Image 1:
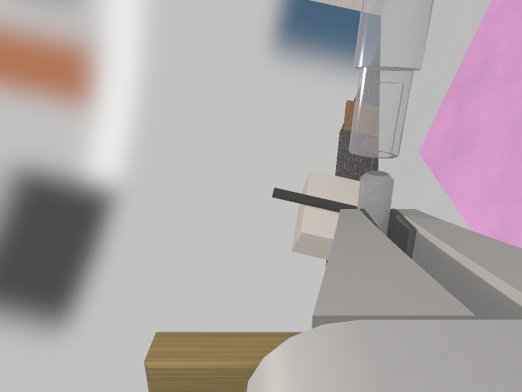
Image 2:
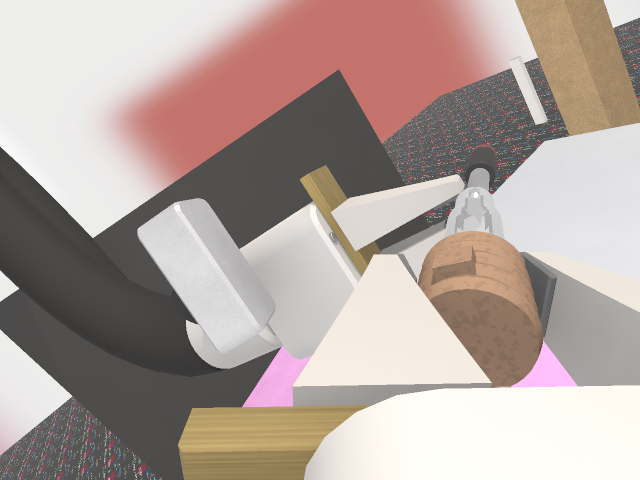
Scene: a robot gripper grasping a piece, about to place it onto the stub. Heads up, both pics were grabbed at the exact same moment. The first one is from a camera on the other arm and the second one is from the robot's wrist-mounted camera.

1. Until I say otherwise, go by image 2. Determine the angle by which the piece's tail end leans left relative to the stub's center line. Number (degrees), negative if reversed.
-2
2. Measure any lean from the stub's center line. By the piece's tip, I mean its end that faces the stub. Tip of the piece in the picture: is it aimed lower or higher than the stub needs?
higher
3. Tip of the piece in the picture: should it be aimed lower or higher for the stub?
lower
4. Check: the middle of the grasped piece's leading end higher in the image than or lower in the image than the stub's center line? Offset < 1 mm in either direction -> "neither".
Higher
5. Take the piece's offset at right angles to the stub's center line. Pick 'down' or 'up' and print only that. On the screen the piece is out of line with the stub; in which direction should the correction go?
down
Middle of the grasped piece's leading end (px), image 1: [373, 153]
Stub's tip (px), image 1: [377, 173]
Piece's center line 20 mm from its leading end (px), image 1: [384, 81]
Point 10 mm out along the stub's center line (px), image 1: [382, 139]
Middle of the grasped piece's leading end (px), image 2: [474, 204]
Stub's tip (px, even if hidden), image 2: [474, 205]
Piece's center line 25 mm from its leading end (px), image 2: [473, 225]
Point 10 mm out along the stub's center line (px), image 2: [473, 212]
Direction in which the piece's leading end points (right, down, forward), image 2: [0.34, -0.37, 0.87]
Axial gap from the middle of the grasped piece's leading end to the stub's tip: 5.7 mm
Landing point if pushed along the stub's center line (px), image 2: [475, 200]
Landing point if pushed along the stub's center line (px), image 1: [371, 172]
